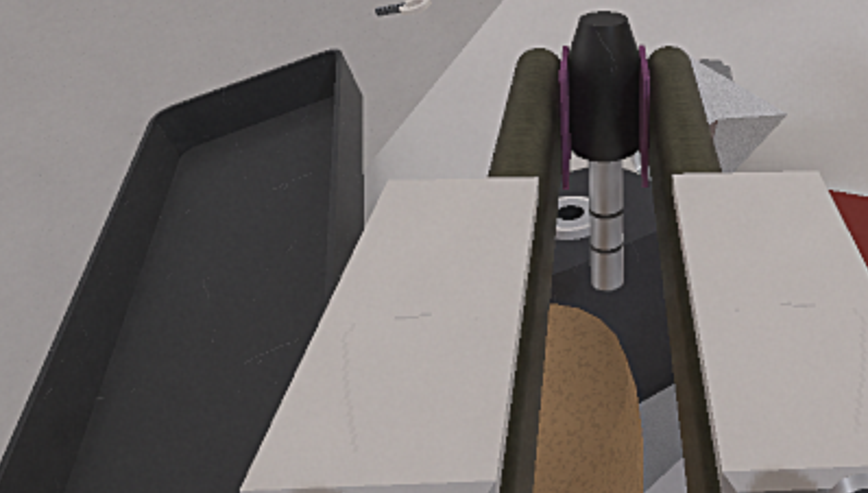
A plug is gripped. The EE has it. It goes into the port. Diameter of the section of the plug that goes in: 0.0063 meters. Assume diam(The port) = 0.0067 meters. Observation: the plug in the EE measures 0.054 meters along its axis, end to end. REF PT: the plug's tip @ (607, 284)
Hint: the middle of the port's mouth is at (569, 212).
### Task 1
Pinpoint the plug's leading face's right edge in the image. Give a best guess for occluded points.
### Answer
(618, 283)
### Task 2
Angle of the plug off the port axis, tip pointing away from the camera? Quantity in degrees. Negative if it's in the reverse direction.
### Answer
0
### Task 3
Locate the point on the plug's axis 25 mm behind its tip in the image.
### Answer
(605, 170)
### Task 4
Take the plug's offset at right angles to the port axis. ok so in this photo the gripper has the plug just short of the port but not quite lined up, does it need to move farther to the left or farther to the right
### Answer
farther to the left
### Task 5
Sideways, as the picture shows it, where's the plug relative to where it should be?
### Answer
Too far right
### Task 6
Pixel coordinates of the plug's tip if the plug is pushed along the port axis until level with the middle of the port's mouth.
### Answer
(607, 294)
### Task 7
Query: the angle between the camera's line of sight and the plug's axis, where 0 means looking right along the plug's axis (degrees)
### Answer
54
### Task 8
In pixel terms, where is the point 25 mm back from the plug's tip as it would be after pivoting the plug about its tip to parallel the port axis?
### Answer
(602, 169)
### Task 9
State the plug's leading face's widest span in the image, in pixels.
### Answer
23
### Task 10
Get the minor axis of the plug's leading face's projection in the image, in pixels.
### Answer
14
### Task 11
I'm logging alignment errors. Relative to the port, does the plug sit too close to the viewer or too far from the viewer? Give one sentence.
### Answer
It sits too close to the viewer.
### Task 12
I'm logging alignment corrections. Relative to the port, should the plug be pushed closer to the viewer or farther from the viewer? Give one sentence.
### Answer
It should be pushed farther from the viewer.
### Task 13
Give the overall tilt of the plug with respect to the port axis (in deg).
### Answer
1
